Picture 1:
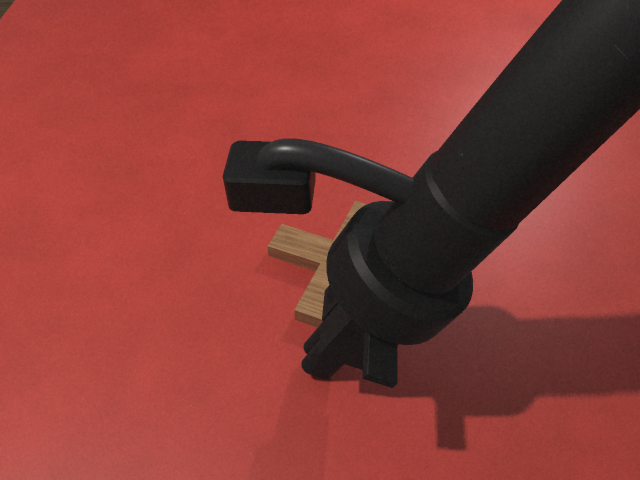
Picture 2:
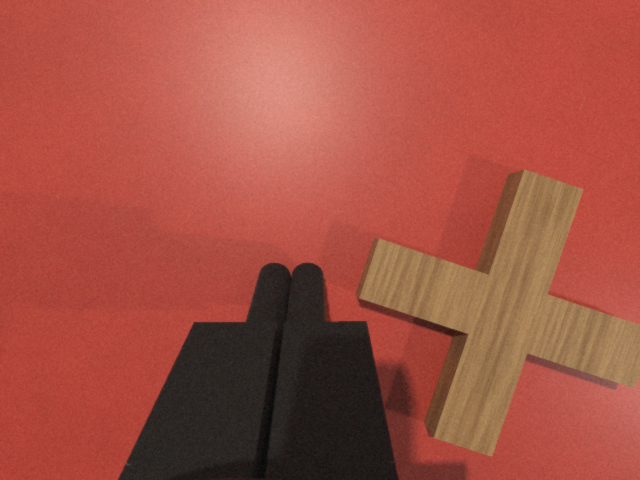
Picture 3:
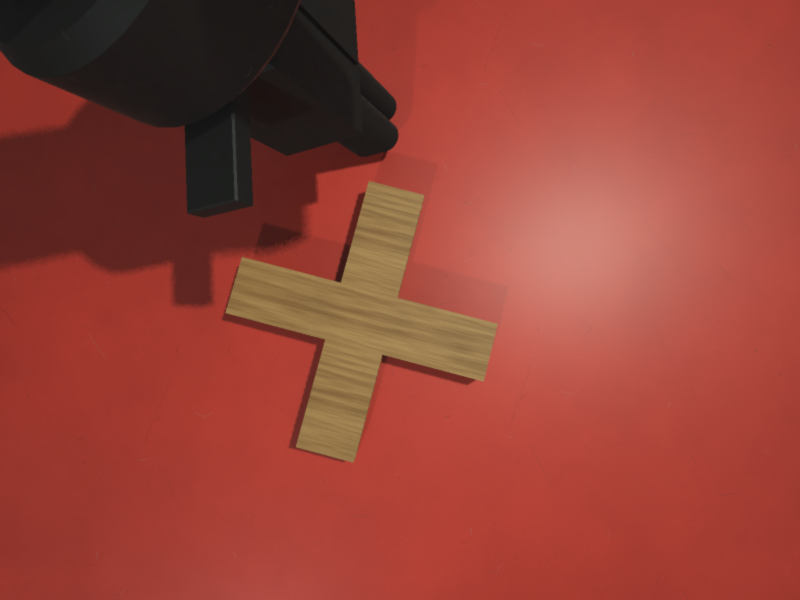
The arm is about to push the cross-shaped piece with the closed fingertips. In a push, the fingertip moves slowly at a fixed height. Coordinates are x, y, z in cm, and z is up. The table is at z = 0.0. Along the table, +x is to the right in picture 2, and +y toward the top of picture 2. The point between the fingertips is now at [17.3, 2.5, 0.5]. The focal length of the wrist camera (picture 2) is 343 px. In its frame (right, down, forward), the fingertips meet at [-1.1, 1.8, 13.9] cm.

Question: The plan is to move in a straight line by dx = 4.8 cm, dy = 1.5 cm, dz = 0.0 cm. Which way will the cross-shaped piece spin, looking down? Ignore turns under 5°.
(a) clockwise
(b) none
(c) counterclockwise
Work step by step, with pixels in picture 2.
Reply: The push goes from [292, 284] to [411, 246].
In picture 2, it goes mostly right.
The center of mass is at [500, 310].
The push's line passes above the center of mass.
Pushing right, above the center of mass, turns it clockwise.
Answer: a

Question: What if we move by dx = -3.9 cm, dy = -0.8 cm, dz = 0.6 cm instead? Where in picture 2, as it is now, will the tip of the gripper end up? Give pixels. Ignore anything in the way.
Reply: [191, 307]
